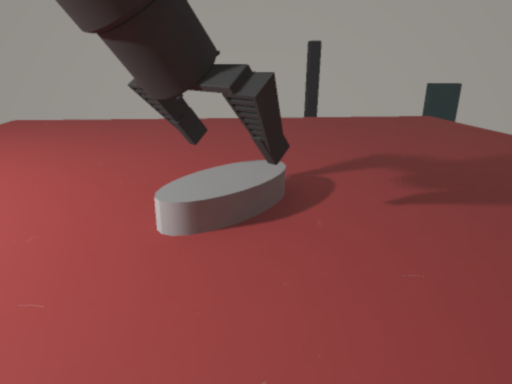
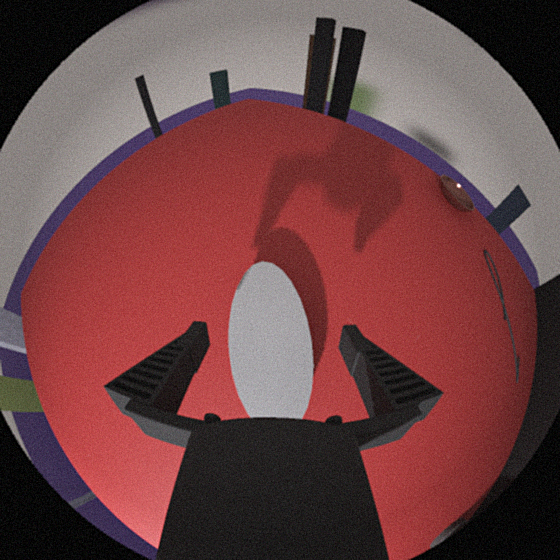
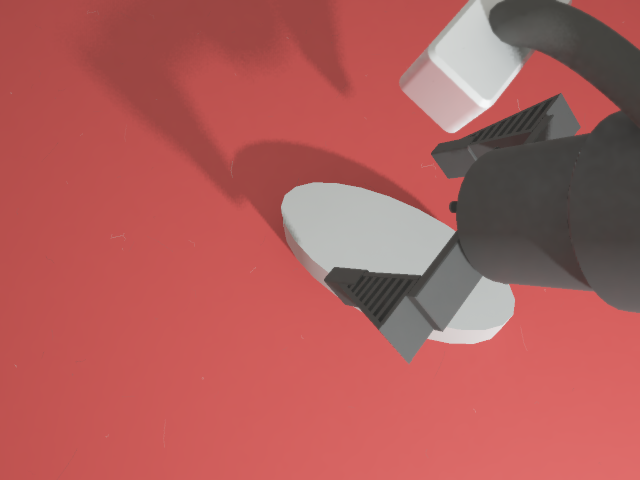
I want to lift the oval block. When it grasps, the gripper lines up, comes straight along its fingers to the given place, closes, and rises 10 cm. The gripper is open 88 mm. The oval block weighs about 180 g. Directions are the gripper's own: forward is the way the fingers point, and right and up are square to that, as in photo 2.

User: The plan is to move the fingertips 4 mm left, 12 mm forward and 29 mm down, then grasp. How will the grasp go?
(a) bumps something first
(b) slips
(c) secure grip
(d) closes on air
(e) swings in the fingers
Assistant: c

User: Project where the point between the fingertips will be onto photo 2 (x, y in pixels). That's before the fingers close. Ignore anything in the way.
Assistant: (269, 358)

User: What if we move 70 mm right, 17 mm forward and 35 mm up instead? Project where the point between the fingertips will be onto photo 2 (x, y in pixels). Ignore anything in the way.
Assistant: (372, 280)
